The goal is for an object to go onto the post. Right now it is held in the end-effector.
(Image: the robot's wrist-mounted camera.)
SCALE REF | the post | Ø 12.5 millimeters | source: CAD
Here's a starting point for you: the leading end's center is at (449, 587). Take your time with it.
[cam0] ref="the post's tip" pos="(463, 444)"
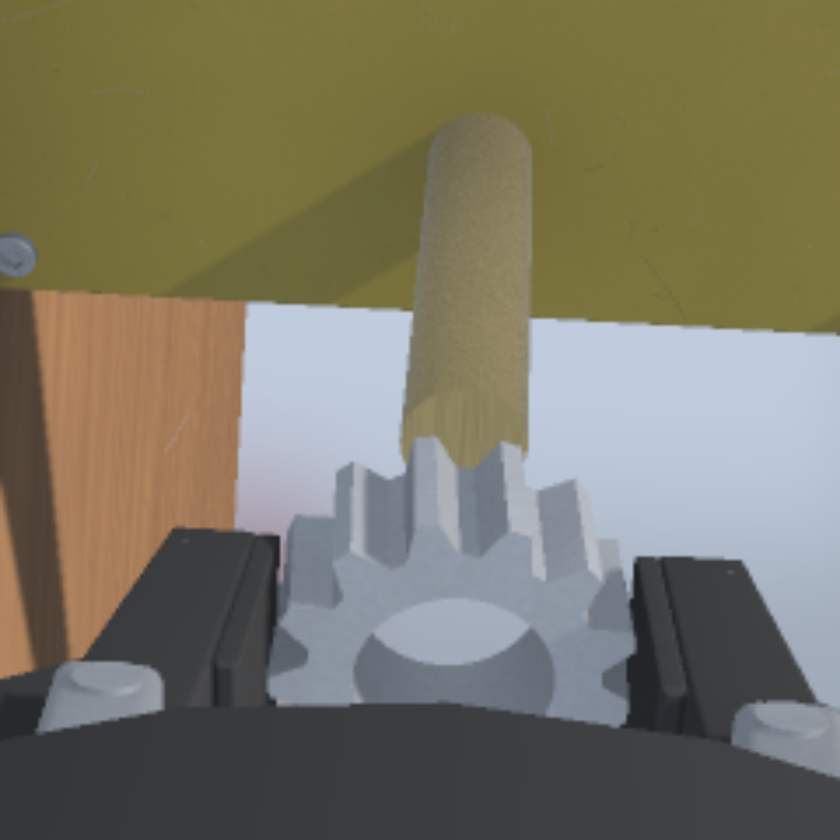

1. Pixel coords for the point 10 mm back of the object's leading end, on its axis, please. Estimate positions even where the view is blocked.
(452, 656)
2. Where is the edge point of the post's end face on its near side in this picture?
(467, 389)
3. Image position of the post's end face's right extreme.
(527, 447)
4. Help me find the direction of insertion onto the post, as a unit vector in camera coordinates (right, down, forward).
[0.05, -0.65, 0.76]
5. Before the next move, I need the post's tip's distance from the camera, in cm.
19.6 cm
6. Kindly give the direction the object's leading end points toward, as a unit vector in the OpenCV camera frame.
[-0.01, -0.58, 0.82]
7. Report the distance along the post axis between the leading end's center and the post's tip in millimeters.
30.0 mm
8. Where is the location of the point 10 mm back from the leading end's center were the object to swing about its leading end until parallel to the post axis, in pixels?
(444, 665)
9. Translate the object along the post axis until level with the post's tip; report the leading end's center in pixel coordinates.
(461, 393)
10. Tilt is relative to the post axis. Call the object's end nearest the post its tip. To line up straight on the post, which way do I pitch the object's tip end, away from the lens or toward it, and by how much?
Toward the lens, 5°
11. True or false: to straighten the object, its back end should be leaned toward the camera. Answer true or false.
false
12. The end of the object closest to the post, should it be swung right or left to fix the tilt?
It should be swung right.
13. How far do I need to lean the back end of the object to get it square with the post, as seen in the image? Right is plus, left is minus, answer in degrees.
-3°
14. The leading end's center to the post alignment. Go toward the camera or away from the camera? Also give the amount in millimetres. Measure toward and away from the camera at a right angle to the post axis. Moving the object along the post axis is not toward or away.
away, 5.9 mm
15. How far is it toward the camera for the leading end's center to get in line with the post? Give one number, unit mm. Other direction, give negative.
-5.9
